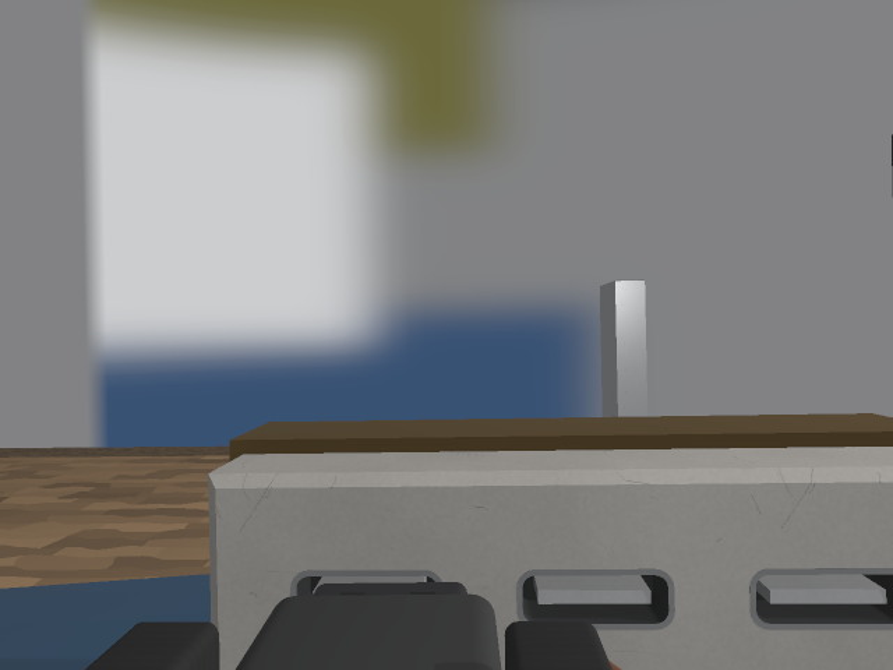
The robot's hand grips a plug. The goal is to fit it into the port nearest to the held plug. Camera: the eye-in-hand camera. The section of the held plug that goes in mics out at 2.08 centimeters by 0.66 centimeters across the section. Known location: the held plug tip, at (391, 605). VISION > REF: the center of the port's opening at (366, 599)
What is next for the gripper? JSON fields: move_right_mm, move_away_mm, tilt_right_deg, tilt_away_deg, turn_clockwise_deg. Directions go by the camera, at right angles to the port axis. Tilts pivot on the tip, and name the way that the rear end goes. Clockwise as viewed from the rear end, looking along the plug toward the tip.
{"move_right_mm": -3.6, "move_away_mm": 4.5, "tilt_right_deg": -1, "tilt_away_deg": -1, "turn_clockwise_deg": 0}
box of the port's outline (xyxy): [296, 575, 438, 623]
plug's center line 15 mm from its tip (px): (377, 663)

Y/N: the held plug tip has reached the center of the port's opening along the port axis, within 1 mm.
no
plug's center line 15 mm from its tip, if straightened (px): (374, 660)
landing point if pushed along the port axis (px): (398, 580)
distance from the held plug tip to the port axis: 5.7 mm
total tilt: 2°
